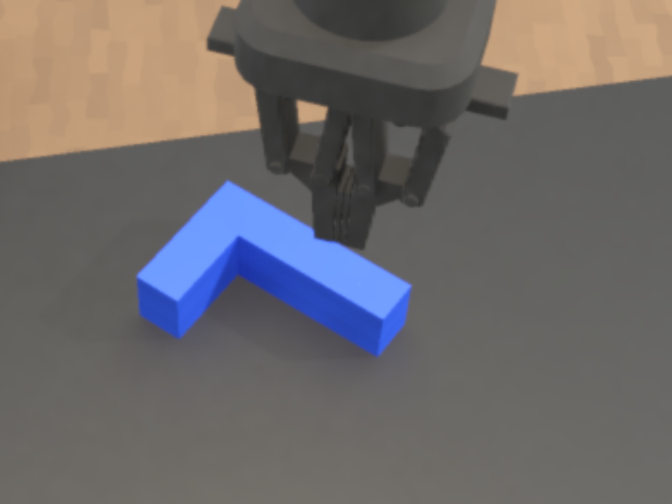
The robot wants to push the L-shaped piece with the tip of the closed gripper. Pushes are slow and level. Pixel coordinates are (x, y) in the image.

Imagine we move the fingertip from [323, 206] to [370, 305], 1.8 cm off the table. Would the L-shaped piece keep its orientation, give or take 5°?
No
